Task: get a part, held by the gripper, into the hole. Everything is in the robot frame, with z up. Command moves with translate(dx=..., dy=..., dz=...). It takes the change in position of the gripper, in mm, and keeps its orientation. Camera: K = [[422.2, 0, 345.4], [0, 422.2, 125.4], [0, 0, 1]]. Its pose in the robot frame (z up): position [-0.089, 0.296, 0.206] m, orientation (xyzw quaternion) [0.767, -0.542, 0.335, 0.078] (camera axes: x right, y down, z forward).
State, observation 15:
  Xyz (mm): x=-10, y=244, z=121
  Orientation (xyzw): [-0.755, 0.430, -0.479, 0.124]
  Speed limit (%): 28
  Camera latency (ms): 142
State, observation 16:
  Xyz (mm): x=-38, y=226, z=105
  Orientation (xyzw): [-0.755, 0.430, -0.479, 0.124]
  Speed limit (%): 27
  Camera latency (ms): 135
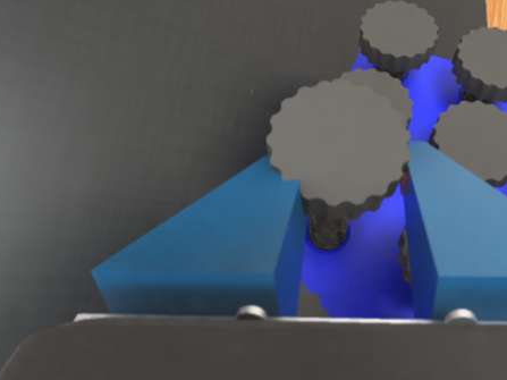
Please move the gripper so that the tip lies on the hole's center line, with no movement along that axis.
translate(dx=1, dy=0, dz=0)

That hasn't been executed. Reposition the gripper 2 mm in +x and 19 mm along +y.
translate(dx=2, dy=19, dz=0)
